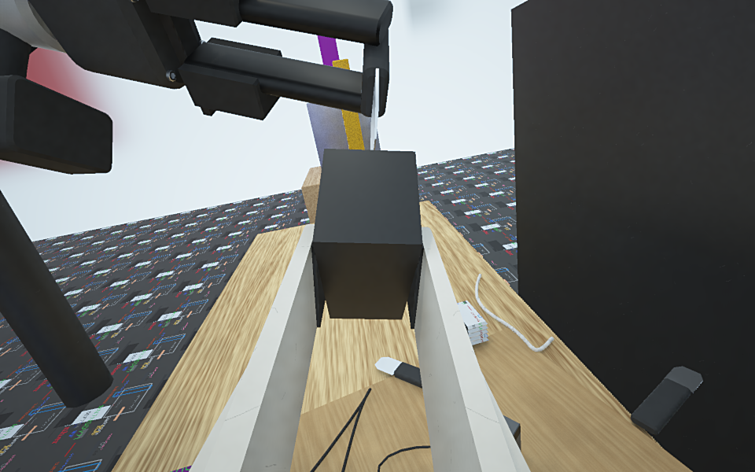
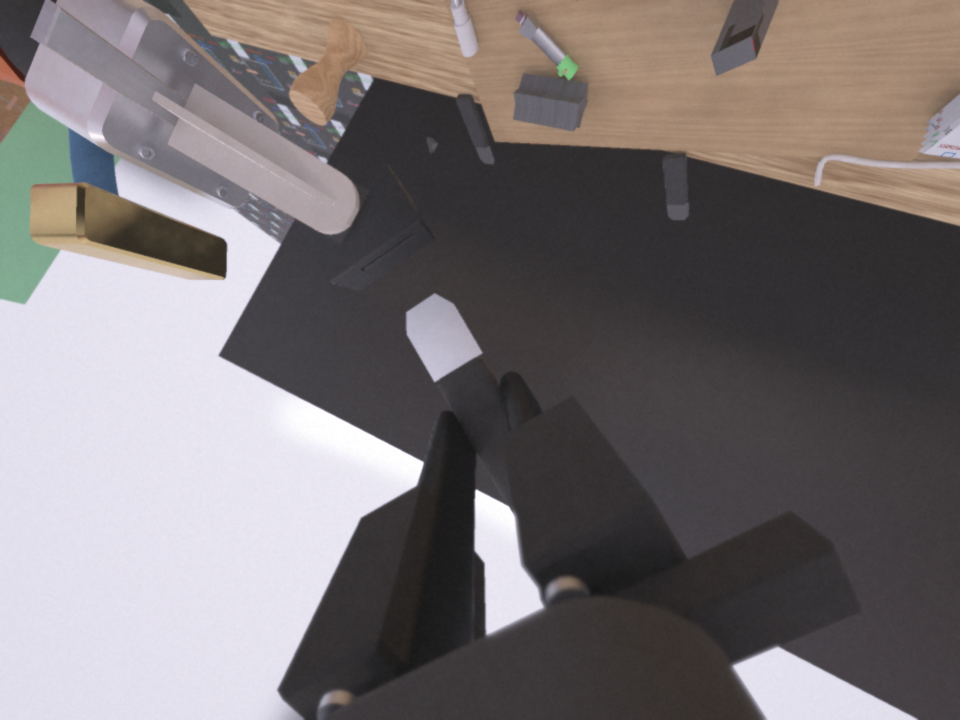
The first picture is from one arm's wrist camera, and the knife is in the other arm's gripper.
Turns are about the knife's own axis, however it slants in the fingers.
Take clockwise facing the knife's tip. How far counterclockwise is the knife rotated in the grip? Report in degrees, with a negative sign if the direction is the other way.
-3
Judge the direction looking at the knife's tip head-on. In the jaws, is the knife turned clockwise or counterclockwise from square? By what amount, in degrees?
Clockwise, 3°
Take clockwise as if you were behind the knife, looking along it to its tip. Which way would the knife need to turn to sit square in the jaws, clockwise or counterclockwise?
Clockwise
